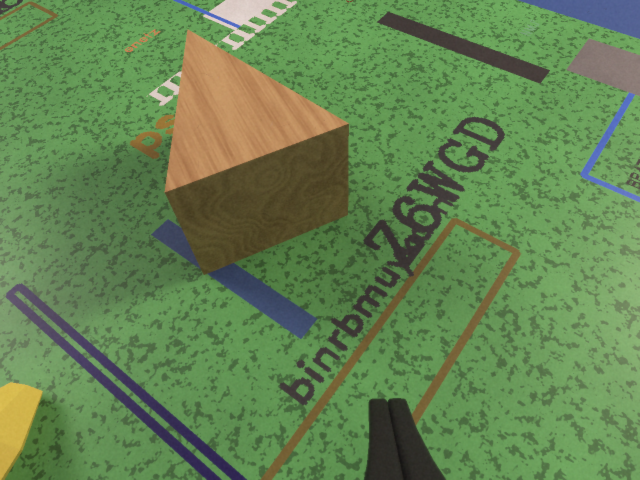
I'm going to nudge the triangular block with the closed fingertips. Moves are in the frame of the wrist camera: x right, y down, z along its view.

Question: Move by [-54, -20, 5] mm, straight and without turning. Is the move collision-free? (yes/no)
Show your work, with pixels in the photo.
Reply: Path of the gripper's tip: [387, 408] to [150, 315]
Height above the table: 27 mm to 36 mm
Nothing is in the way.
Answer: yes
